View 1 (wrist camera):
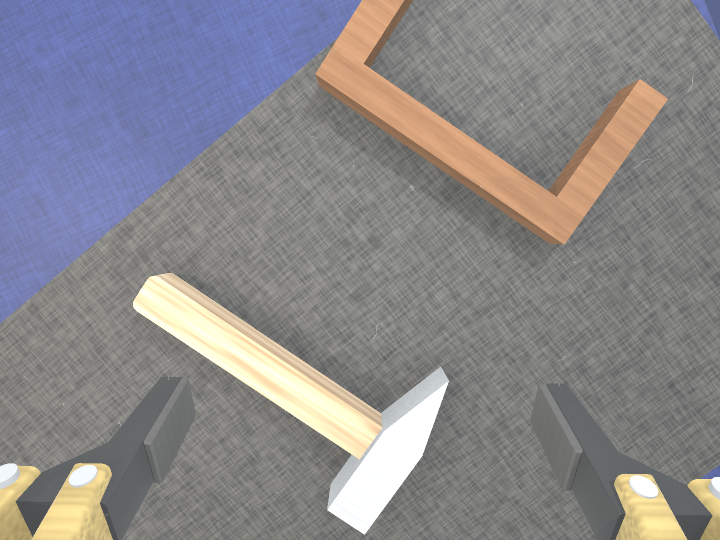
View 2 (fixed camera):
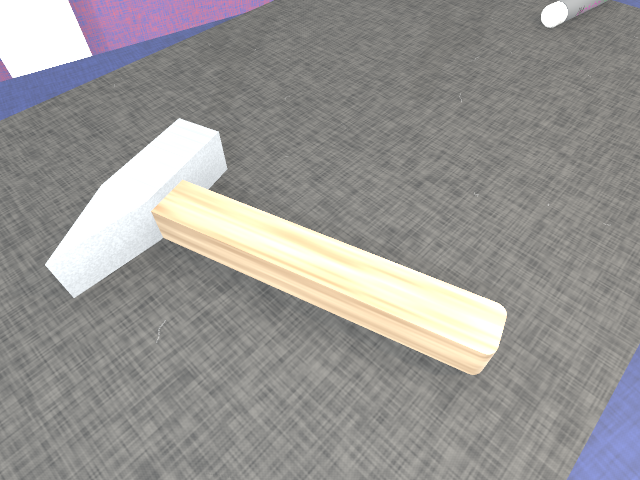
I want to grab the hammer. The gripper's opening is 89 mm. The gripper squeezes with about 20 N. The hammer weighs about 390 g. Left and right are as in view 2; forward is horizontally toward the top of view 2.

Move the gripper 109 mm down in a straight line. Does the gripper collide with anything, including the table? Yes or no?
No
